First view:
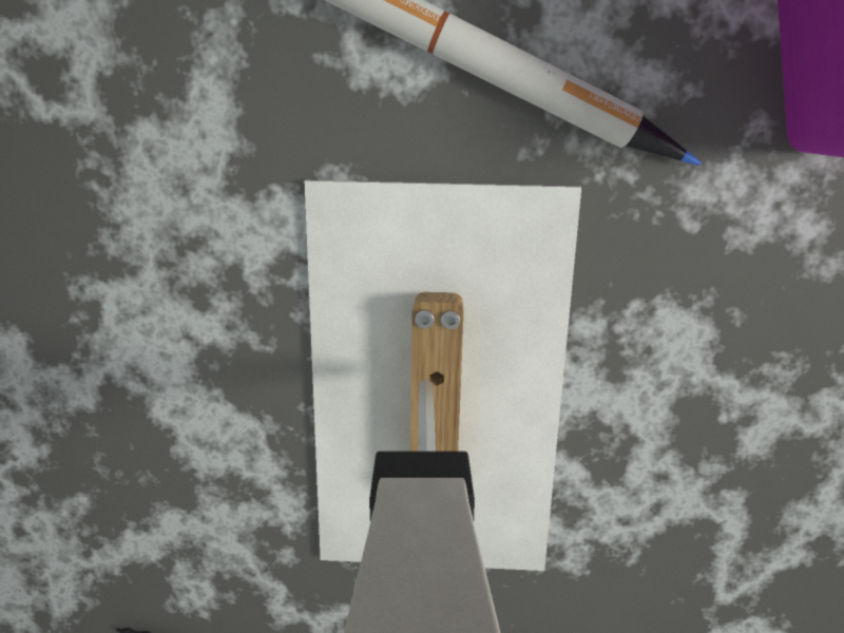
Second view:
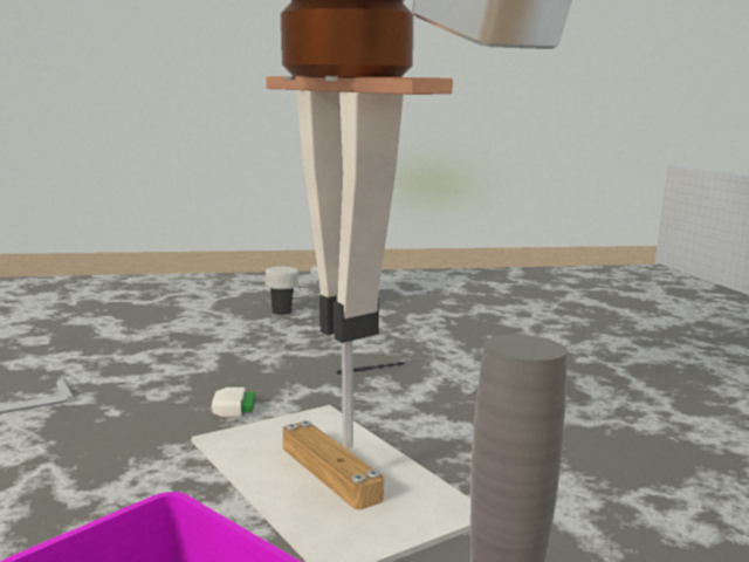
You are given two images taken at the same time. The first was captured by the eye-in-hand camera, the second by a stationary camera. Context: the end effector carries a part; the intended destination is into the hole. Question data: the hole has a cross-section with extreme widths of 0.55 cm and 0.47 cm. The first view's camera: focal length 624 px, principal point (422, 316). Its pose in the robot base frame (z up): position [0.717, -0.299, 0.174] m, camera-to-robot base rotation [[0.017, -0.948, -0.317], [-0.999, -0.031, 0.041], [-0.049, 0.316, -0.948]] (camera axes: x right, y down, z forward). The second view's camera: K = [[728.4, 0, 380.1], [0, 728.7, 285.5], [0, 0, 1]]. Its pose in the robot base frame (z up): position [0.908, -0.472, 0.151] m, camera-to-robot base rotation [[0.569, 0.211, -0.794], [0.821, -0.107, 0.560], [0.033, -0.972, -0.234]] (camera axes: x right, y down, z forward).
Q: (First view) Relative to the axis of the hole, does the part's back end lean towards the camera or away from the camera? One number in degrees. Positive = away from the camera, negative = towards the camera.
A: -1
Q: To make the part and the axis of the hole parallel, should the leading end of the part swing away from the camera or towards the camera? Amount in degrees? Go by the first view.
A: 1 deg towards
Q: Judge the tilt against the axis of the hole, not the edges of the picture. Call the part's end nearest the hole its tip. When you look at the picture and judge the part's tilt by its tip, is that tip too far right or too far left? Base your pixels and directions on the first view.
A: The tip is too far left.
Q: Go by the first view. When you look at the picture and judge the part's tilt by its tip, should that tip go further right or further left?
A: The tip should go further right.
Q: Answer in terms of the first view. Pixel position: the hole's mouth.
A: (436, 378)
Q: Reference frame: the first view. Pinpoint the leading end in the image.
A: (425, 386)
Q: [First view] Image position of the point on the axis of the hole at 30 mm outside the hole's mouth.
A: (434, 421)
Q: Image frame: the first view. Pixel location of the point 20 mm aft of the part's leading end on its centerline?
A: (426, 413)
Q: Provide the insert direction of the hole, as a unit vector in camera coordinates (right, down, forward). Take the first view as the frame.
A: [0.05, -0.32, 0.95]
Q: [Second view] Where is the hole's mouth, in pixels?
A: (341, 460)
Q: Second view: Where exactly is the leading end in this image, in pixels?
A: (348, 446)
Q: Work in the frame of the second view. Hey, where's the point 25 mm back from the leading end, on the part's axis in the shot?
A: (347, 399)
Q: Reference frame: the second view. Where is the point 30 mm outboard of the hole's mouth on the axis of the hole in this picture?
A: (343, 403)
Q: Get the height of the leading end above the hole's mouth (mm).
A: 6.6
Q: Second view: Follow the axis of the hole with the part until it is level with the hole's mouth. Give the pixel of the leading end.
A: (347, 458)
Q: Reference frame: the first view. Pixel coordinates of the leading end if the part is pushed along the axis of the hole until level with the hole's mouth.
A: (426, 377)
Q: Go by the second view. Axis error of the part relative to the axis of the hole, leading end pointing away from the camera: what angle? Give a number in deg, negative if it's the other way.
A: 2
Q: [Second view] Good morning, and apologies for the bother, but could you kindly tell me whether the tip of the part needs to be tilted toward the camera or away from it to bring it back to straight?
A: Toward
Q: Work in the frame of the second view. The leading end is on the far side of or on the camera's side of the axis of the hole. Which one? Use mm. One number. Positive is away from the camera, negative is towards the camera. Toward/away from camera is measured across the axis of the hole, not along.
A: 1.7
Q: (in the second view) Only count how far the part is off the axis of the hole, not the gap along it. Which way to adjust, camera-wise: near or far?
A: Near.
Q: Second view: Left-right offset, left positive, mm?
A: -3.0 mm
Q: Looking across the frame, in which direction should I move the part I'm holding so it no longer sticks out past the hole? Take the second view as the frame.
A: To the left.
